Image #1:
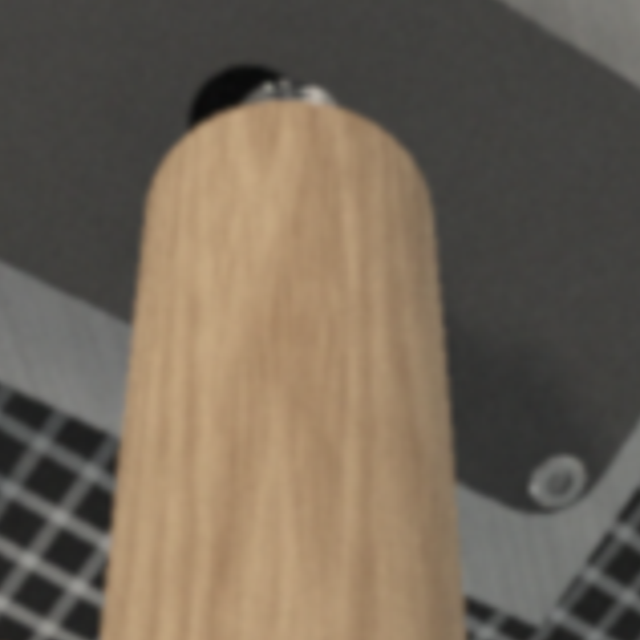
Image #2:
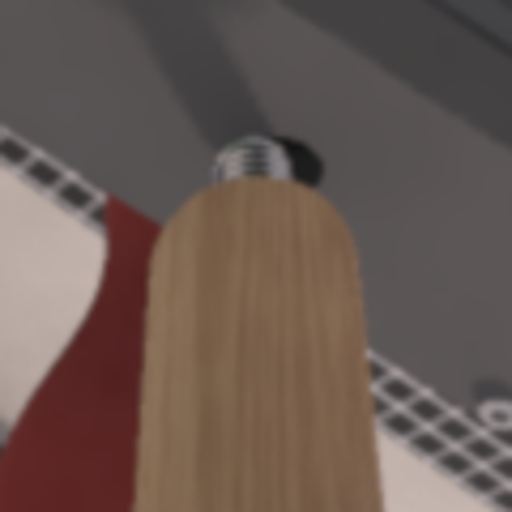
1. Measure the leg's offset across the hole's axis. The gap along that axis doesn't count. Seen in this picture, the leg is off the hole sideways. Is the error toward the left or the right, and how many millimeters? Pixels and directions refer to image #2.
Toward the left, 4 mm
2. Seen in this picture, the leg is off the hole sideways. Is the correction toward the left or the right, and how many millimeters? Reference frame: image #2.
Toward the right, 4 mm
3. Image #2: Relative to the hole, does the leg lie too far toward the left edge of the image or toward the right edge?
It lies too far toward the left edge.
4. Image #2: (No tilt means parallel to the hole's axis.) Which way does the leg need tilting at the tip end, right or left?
Right
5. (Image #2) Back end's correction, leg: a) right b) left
b
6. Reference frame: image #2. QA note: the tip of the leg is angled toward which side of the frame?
Left
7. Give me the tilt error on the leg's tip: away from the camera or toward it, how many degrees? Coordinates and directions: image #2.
Away from the camera, 18°
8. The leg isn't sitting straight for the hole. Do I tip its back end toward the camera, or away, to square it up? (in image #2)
Away
